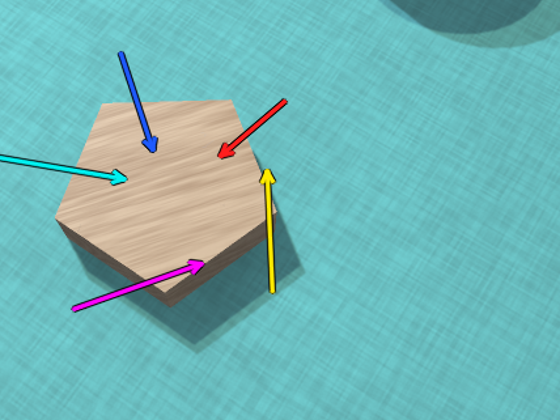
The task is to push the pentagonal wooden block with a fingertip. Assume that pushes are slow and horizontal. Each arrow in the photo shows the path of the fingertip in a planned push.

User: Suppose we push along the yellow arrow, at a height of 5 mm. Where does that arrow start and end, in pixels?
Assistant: From (272, 291) to (267, 171)

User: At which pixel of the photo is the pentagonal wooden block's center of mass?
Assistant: (168, 193)

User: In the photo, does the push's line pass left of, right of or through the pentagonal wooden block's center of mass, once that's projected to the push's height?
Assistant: Right of it

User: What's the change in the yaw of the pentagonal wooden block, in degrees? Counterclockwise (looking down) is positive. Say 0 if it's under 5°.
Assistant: 31
